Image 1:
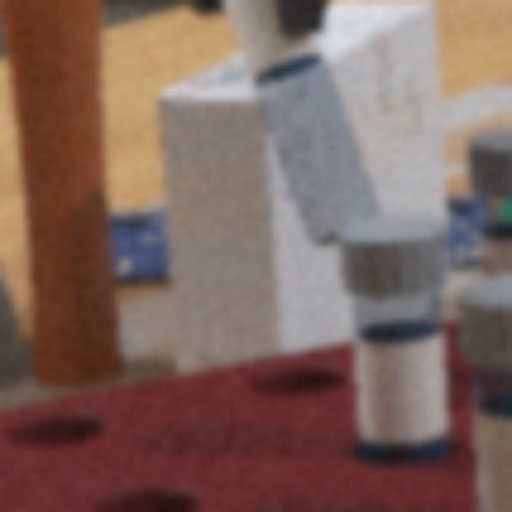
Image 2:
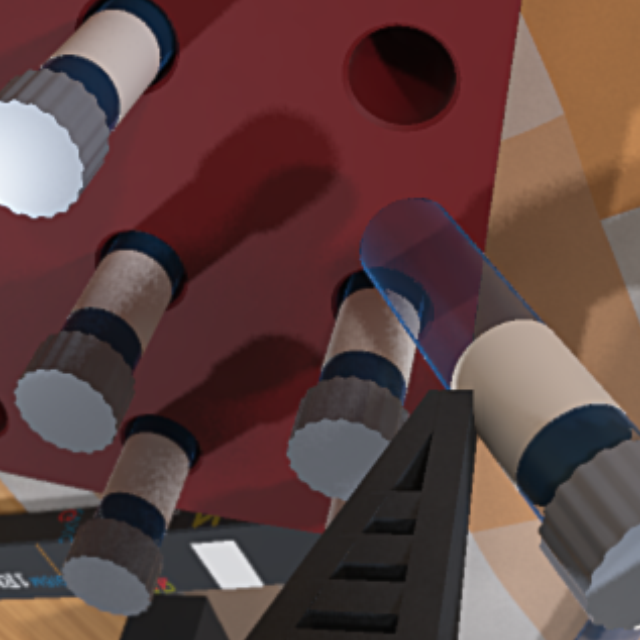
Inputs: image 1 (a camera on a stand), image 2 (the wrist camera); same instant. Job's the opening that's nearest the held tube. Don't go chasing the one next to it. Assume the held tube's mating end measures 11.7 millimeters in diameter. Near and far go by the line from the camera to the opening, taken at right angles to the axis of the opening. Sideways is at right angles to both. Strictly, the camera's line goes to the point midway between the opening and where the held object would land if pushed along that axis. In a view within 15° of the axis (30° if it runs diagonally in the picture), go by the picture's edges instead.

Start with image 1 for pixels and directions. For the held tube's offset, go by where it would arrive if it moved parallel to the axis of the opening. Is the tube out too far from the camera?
Yes

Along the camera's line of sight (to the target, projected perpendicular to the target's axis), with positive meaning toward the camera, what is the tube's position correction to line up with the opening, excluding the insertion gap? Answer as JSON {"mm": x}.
{"mm": 8.0}

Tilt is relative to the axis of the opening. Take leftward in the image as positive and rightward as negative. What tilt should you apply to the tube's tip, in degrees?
16°

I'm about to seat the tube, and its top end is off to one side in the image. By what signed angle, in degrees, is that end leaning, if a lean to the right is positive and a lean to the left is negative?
-16°

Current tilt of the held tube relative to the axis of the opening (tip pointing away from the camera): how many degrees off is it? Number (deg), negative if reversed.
-26

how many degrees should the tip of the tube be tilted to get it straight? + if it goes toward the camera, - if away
-26°

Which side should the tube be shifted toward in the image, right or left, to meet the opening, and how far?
Left, 8.4 mm

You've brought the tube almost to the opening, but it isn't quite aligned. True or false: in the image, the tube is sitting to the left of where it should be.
False
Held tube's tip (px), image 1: (347, 233)
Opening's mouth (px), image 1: (300, 379)
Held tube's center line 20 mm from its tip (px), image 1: (304, 111)
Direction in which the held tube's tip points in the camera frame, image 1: [0.36, 0.90, -0.23]
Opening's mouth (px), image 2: (400, 78)
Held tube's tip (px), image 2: (404, 238)
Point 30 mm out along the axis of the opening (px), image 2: (355, 203)
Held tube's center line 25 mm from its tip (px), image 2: (497, 358)
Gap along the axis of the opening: 19.5 mm
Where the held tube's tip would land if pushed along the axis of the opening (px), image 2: (426, 156)
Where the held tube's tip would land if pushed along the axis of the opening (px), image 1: (355, 358)

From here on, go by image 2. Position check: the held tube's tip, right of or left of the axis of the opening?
Right

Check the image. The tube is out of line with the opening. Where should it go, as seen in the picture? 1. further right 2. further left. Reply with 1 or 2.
2
